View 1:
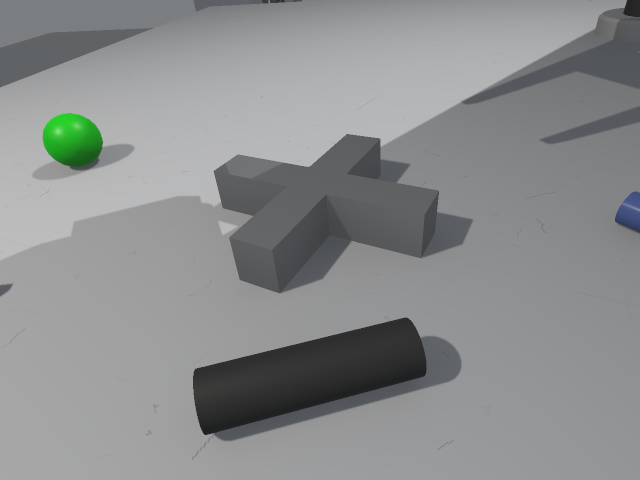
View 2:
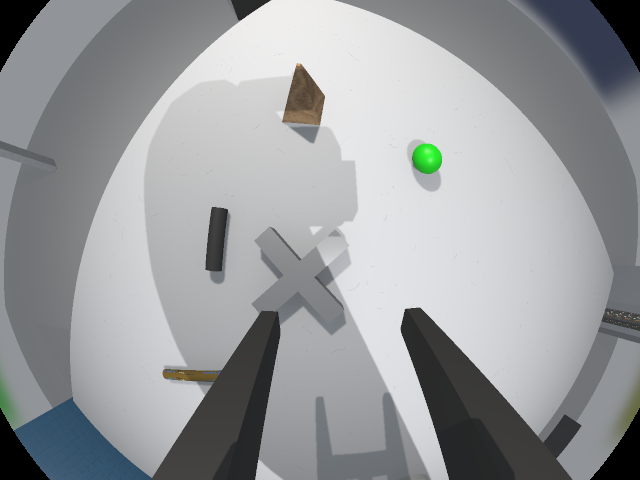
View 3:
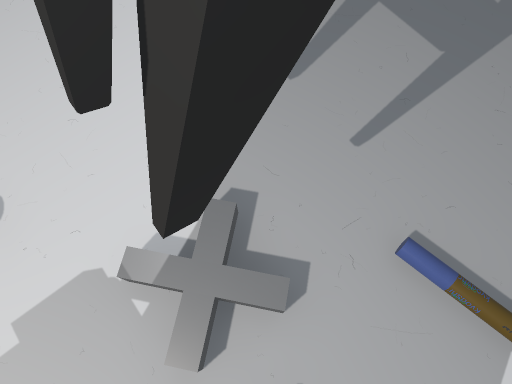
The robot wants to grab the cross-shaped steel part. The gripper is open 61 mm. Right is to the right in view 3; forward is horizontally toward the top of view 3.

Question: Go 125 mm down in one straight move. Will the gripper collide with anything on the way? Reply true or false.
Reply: true
